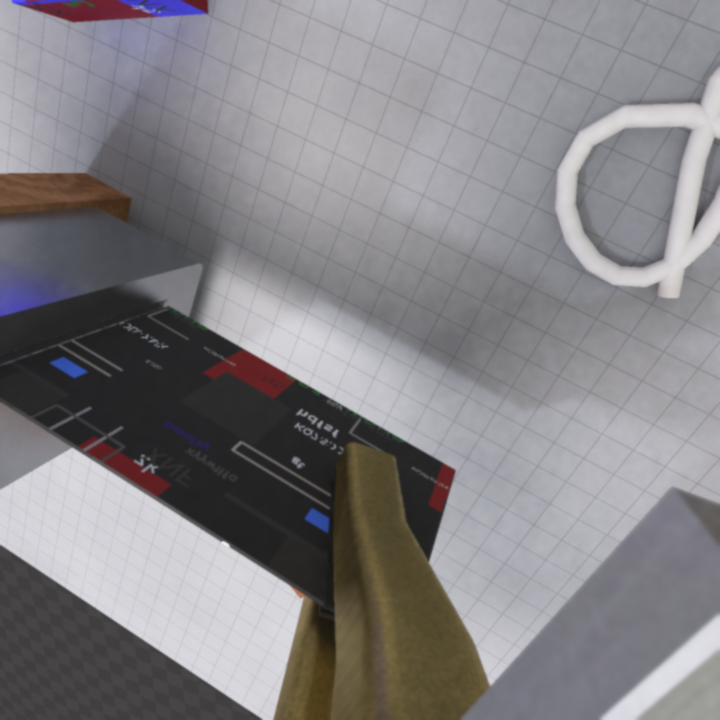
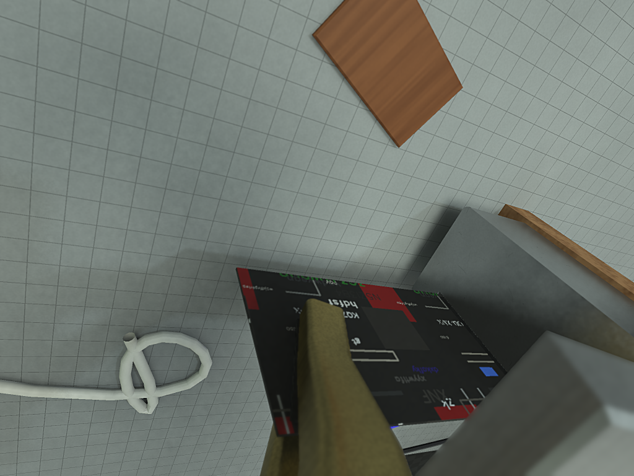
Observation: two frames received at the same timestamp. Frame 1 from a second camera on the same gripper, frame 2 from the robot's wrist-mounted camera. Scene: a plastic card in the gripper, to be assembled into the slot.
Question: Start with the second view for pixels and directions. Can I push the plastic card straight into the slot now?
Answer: Yes. It's lined up and straight, so slide it straight in.
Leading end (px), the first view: (88, 335)
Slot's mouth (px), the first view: (84, 332)
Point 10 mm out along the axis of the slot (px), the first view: (120, 353)
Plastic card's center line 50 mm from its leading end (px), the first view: (281, 449)
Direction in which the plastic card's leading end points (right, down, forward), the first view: [-0.87, -0.48, 0.13]
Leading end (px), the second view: (478, 344)
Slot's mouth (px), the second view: (480, 345)
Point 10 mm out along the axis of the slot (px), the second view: (461, 344)
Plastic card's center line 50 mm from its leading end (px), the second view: (366, 339)
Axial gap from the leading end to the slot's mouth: 1 mm
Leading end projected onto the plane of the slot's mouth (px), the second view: (480, 344)
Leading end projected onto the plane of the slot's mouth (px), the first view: (84, 332)
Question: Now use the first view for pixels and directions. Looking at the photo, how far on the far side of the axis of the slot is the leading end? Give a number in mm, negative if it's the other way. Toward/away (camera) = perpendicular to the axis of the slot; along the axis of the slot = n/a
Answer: 0
